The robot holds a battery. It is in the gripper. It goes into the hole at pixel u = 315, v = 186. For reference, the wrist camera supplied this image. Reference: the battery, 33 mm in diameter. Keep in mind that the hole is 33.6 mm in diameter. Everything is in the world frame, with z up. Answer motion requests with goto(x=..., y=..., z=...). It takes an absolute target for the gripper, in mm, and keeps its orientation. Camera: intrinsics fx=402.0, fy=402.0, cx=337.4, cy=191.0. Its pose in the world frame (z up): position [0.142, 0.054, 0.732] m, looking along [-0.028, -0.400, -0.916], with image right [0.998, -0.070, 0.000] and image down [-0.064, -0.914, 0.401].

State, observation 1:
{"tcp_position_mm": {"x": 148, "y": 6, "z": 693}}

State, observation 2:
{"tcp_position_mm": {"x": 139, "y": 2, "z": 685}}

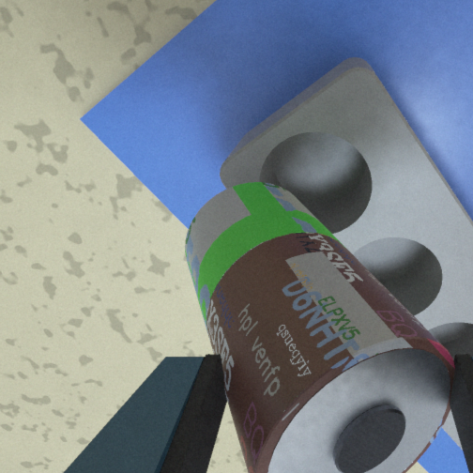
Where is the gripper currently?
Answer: {"x": 139, "y": 2, "z": 685}
